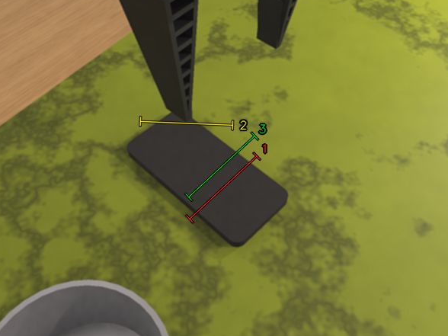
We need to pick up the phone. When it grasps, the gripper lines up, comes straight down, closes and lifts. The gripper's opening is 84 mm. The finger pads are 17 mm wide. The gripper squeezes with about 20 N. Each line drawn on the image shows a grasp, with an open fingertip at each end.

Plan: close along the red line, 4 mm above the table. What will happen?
It's held firmly, and lifts cleanly.
